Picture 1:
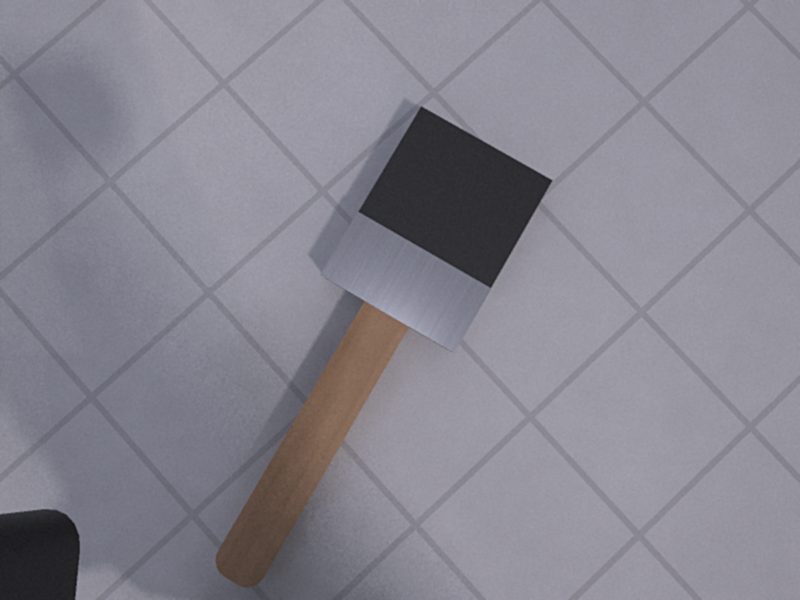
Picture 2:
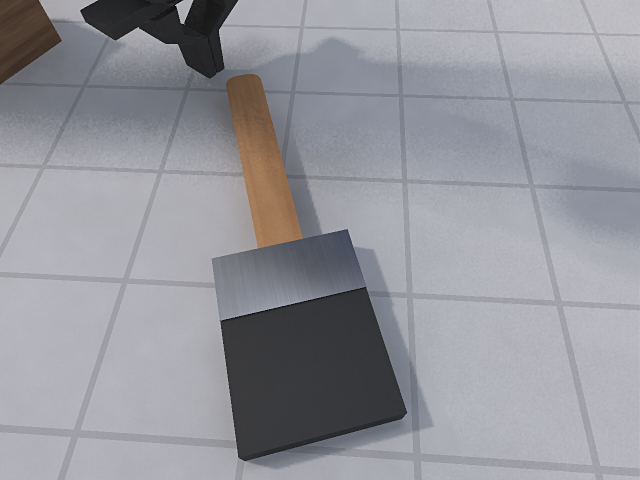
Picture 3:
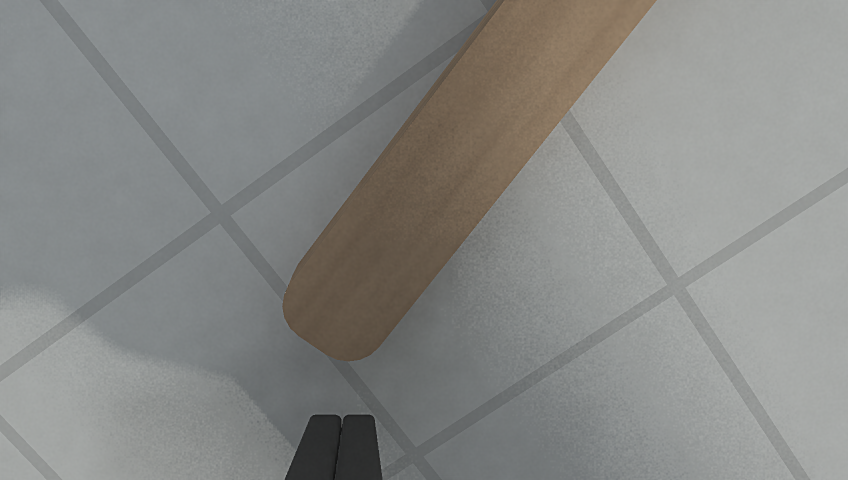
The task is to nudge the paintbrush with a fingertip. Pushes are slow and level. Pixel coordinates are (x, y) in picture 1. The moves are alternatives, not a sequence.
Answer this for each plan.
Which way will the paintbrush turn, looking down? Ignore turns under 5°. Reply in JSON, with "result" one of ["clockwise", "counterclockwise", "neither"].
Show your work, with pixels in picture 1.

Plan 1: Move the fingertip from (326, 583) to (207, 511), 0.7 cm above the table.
Center of mass: (392, 306)
Looking along the push, its line passes 9.5 cm left of the center of mass.
Pushing on the left turns it clockwise.
Answer: {"result": "clockwise"}

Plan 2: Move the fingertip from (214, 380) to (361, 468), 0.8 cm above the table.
Center of mass: (392, 306)
Looking along the push, its line passes 5.5 cm right of the center of mass.
Pushing on the right turns it counterclockwise.
Answer: {"result": "counterclockwise"}

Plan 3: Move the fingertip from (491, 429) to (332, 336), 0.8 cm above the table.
Center of mass: (392, 306)
Looking along the push, its line passes 2.0 cm left of the center of mass.
Pushing on the left turns it clockwise.
Answer: {"result": "clockwise"}

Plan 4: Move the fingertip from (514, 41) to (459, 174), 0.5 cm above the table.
Center of mass: (392, 306)
Looking along the push, its line passes 0.4 cm left of the center of mass.
That leaves almost no lever to turn it.
Answer: {"result": "neither"}

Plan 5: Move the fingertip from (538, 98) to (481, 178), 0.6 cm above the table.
Center of mass: (392, 306)
The line of the push goes through the center of mass.
That leaves almost no lever to turn it.
Answer: {"result": "neither"}
